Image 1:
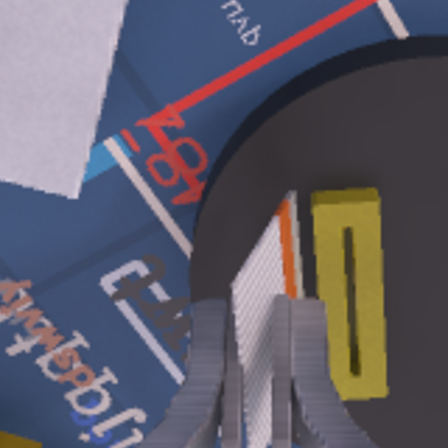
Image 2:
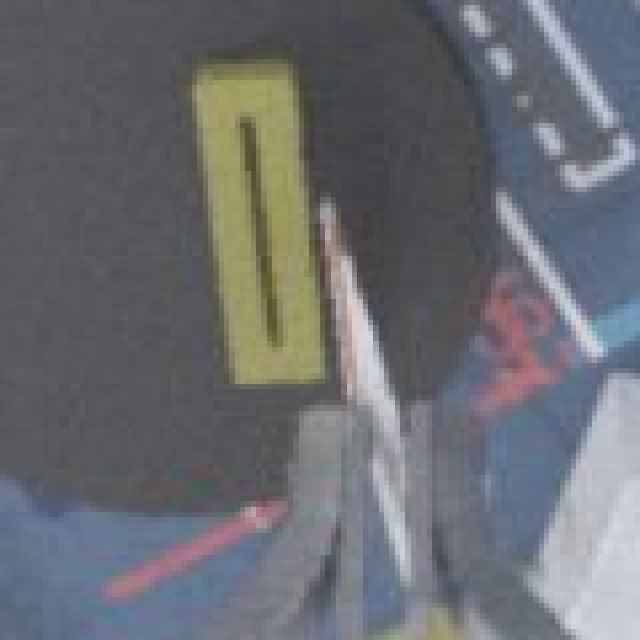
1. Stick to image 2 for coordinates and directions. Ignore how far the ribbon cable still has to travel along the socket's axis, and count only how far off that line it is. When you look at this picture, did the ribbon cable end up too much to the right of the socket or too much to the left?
right
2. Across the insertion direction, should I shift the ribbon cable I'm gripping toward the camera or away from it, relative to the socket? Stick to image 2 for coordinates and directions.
I should shift it toward the camera.
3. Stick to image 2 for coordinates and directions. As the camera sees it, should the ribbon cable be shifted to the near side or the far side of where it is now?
the near side
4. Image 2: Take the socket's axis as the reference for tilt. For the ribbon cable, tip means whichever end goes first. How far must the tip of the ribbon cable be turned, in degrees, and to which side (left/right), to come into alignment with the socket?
13 degrees, right
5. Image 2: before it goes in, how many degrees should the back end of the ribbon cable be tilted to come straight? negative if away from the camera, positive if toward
+6°
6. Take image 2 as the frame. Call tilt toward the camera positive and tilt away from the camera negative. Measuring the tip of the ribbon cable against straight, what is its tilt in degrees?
+6°
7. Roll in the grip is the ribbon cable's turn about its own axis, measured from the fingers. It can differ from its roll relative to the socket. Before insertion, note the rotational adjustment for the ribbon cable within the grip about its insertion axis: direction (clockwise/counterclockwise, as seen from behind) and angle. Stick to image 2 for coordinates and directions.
Clockwise, 4°
